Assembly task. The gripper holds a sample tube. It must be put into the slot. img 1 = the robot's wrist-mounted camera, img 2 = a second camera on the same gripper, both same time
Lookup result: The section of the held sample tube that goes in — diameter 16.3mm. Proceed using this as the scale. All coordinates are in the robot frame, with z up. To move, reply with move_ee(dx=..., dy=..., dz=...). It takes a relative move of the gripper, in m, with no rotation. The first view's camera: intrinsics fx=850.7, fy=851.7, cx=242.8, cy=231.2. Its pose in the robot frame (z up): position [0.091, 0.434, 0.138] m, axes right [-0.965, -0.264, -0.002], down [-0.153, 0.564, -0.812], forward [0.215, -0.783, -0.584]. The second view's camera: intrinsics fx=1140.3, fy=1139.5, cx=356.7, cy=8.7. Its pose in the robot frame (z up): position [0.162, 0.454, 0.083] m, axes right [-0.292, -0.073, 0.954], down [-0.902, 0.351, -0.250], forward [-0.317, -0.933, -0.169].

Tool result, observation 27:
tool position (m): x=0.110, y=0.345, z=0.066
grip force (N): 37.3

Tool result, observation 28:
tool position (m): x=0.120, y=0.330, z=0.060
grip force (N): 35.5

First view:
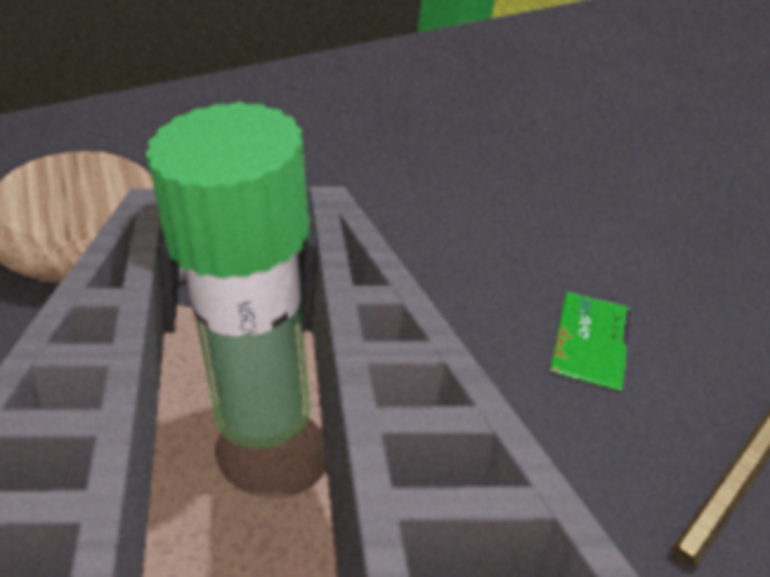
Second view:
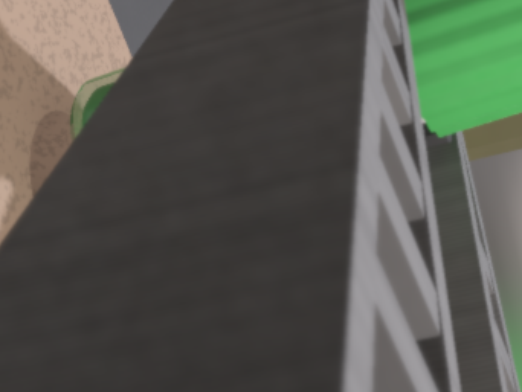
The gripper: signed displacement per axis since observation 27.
x=0.010, y=-0.015, z=-0.006

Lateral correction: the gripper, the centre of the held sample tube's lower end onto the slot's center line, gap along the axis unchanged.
move_ee(dx=-0.003, dy=0.004, dz=0.000)

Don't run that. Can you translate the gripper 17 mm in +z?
move_ee(dx=0.000, dy=0.000, dz=0.017)
